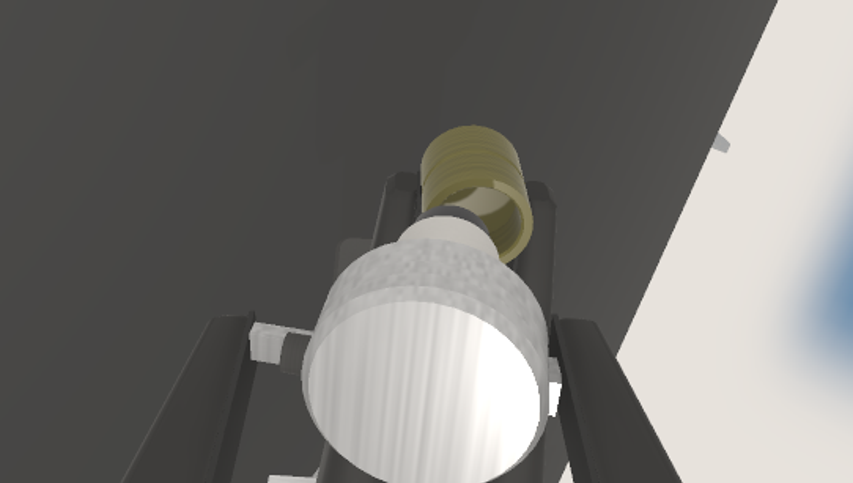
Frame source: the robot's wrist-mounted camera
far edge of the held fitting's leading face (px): [453, 272]
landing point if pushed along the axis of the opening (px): [449, 229]
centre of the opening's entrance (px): [477, 226]
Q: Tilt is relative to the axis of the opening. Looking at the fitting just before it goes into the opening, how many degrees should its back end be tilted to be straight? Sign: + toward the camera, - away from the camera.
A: -6°
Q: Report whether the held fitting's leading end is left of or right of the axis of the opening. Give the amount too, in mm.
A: left, 5.5 mm
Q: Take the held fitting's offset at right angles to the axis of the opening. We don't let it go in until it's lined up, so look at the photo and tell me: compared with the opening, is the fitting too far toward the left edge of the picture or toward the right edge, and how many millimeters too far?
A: Toward the left edge, 5.5 mm
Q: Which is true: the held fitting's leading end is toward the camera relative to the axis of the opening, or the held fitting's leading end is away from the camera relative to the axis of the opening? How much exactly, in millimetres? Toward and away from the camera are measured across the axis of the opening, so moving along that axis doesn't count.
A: away, 0.2 mm
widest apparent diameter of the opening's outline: 88 px
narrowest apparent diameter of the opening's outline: 73 px
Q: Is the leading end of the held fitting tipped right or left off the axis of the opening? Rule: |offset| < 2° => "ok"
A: right
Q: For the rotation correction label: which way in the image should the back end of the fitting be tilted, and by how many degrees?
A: Right, 7°
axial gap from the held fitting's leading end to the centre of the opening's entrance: 3.2 mm
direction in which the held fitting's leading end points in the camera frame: [0.15, -0.36, 0.92]
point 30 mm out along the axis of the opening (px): [491, 328]
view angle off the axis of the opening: 34°
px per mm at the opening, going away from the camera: 4.3
